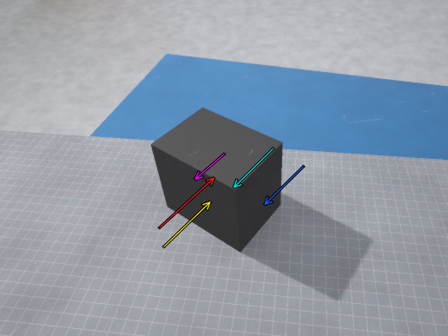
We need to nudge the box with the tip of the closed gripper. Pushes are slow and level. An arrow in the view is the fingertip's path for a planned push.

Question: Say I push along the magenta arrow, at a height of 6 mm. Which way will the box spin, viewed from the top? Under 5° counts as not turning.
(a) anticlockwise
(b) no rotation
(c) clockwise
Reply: a
